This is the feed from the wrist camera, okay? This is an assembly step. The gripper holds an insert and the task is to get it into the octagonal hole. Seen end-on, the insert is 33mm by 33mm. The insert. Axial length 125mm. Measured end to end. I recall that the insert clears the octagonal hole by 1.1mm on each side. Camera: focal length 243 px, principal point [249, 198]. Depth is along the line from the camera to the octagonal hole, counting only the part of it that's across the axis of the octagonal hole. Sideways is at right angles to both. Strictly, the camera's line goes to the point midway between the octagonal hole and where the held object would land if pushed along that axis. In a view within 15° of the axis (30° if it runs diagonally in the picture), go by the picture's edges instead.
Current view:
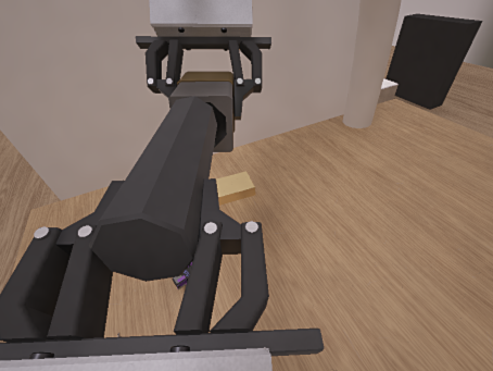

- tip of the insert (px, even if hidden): [193, 119]
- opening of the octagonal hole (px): [203, 126]
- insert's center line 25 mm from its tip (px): [188, 133]
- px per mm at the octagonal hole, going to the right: 1.4
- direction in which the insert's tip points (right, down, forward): [-0.05, -0.62, 0.79]
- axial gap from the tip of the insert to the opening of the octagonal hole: 0.6 mm
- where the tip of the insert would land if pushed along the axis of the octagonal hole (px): [193, 119]
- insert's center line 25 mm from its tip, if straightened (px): [188, 133]
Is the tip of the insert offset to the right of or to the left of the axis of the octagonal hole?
left
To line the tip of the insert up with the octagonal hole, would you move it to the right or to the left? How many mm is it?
8.1 mm right
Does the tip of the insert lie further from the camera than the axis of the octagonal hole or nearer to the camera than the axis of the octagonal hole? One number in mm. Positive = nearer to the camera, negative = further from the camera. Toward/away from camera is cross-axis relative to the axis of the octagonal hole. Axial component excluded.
2.1
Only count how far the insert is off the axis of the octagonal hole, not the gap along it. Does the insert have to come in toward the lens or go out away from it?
out
